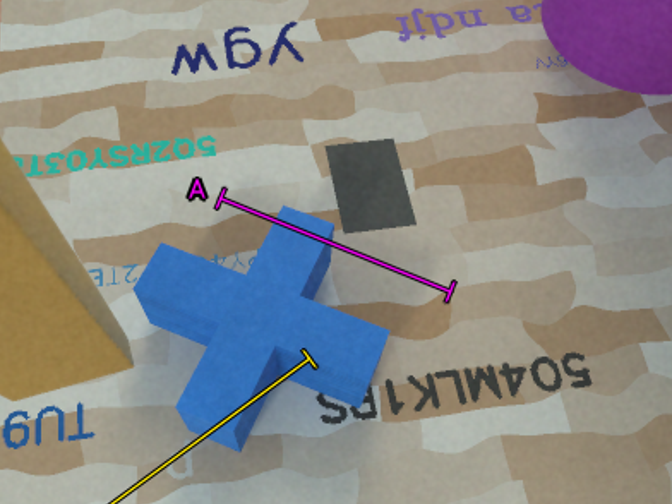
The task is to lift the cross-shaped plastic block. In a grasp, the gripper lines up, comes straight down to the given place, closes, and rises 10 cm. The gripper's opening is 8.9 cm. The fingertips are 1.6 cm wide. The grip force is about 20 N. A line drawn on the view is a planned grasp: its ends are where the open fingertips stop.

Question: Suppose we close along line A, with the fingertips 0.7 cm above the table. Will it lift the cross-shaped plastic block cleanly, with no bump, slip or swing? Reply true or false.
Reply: true
